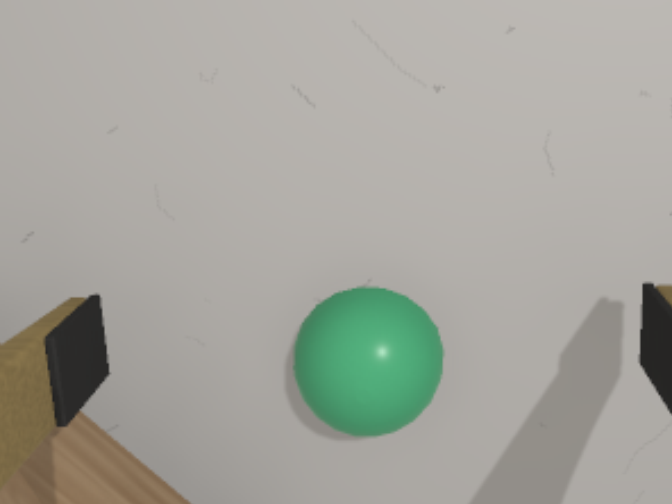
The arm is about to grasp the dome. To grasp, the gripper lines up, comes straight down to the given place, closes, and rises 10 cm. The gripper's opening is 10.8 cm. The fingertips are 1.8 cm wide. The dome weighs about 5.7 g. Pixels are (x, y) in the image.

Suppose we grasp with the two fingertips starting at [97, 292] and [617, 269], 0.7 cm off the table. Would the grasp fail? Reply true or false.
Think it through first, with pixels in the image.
Way in: clear.
The fingers overlap it by 0.5 cm from their tips.
They meet a corner or a slope.
That's too steep for friction to hold.
Answer: true
